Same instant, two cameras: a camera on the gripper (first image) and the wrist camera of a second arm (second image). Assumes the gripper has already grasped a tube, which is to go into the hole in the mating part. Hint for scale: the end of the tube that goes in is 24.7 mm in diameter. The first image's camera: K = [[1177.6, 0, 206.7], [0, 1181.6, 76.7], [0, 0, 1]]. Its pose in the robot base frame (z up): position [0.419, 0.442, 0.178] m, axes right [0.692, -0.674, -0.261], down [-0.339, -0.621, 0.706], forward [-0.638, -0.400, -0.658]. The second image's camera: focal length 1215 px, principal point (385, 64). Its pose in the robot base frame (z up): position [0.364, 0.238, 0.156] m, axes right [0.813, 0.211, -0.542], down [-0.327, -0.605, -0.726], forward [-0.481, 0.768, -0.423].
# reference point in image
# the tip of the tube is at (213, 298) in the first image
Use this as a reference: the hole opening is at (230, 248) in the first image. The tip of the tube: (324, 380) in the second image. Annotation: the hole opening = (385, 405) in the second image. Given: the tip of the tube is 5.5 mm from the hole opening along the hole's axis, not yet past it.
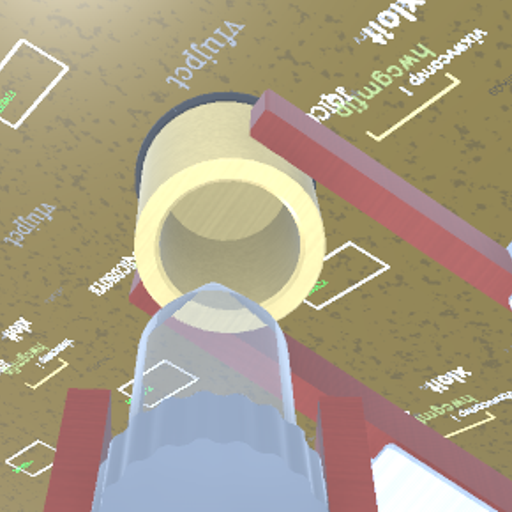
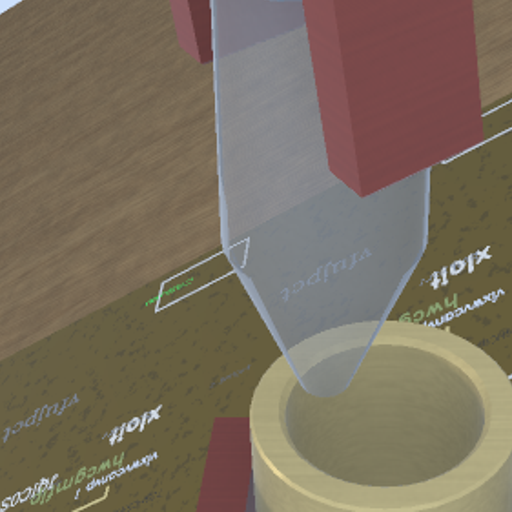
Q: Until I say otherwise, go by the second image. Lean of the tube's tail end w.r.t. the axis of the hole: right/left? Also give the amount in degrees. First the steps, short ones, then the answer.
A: Tip at (324, 380)
30 mm back along its center line: (324, 177)
If it were straight, that would be at (319, 182)
The difference has a component of 5.5 px right
At about 8.58 px/mm, that's 5.5 / 8.58 = 0.6 mm
Its tail end leans asin(0.6 / 30) = 1° that way, so its tip points left
Answer: 1 degree right
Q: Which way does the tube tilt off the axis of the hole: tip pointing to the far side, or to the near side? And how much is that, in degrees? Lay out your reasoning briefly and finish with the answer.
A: Tip at (324, 380)
30 mm back along its center line: (324, 177)
If it were straight, that would be at (319, 182)
The difference has a component of 5.1 px to the far side
At about 4.64 px/mm, that's 5.1 / 4.64 = 1.1 mm
Its tail end leans asin(1.1 / 30) = 2° that way, so its tip points to the near side
Answer: 2 degrees to the near side
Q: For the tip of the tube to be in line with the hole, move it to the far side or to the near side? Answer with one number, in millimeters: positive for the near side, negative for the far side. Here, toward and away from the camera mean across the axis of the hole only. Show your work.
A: The second image: tip at (324, 380), hole at (385, 405)
The first image: tip at (213, 298), hole at (230, 248)
Let g be the gap along the axis, d the offset away from the second image's camera, and s the offset to the right in the second image
s ≈ -7.7 mm
In the second image it looks 3.0 mm out along the axis: 0.73 g + 0.68 d + 0.02 s = 3.0
In the first image it looks 8.7 mm out along the axis: 0.44 g - 0.53 d - 0.73 s = 8.7
Solving: g = 5.5 mm, d = -1.3 mm
Answer: -1.3
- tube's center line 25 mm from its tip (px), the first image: (212, 368)
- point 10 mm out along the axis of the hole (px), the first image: (231, 273)
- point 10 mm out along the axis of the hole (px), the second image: (385, 345)
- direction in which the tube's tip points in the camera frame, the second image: [-0.02, 0.91, 0.42]
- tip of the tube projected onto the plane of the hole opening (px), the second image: (325, 413)
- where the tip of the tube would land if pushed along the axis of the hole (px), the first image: (213, 284)
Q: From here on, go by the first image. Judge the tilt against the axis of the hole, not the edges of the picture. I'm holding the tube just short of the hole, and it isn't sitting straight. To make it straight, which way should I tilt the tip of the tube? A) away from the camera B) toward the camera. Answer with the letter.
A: B
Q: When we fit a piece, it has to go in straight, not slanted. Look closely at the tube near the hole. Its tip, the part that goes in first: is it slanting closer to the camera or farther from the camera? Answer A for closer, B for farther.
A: B
